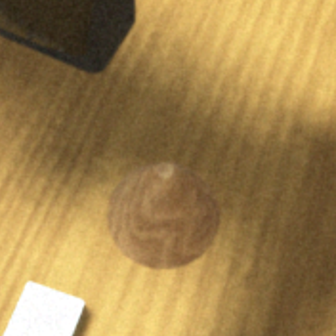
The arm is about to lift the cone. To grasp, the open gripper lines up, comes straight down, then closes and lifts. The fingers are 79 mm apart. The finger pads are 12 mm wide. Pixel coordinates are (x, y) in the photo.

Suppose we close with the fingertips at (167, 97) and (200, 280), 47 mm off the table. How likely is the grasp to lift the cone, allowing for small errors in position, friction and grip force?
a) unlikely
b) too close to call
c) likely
b
